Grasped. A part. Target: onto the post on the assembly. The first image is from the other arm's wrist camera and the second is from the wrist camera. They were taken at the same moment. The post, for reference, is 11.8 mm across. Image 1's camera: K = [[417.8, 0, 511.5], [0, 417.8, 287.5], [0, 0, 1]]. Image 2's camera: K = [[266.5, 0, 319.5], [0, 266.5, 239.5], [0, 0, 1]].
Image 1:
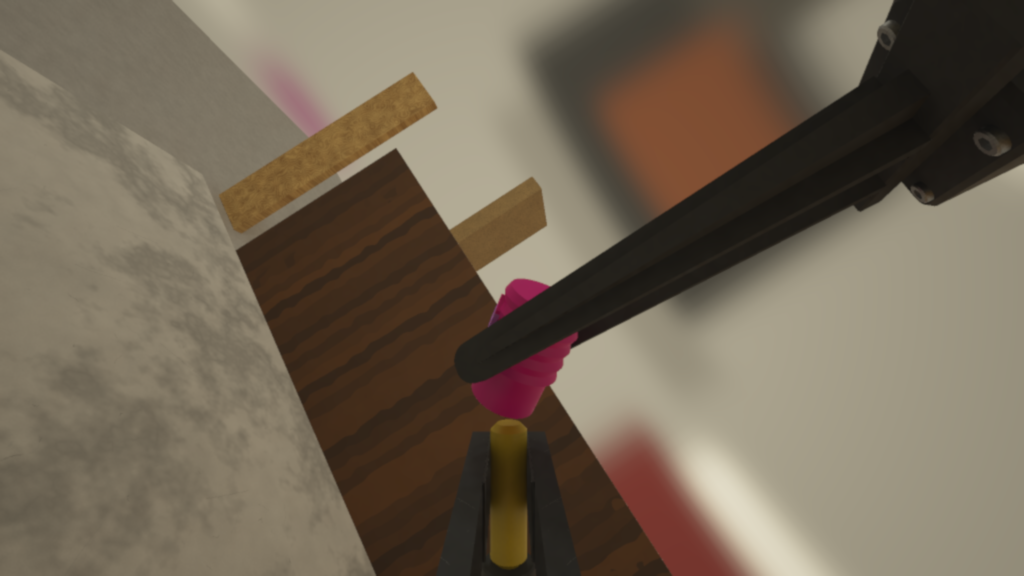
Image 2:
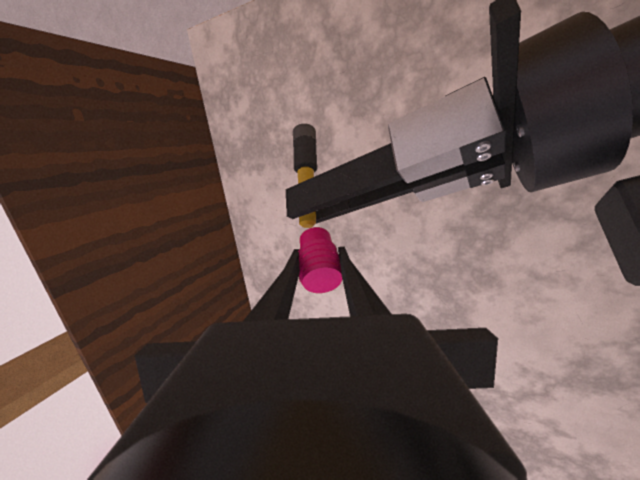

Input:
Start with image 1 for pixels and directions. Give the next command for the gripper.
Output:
Tilt the part's back end 21.6° left and 22.6° to the far side, pivoting on its leading end. Move the part 2 mm right and 4 mm to the far side. Then push it straight on.
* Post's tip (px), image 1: (508, 422)
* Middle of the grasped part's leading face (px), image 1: (502, 395)
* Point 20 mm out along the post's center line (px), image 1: (508, 361)
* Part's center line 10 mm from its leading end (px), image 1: (514, 370)
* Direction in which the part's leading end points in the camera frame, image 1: [-0.37, 0.87, 0.31]
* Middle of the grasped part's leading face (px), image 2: (315, 238)
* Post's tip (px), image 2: (307, 226)
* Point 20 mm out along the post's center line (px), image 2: (308, 254)
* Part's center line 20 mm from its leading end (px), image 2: (318, 260)
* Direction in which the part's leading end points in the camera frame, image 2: [-0.13, -0.67, 0.73]
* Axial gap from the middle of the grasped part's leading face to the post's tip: 10 mm
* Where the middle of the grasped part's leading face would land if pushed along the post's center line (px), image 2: (314, 225)
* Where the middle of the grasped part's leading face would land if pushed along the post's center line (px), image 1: (502, 426)
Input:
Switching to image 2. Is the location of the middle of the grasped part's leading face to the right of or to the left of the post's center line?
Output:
Right
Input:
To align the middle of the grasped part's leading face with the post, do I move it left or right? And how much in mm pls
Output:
5 mm left
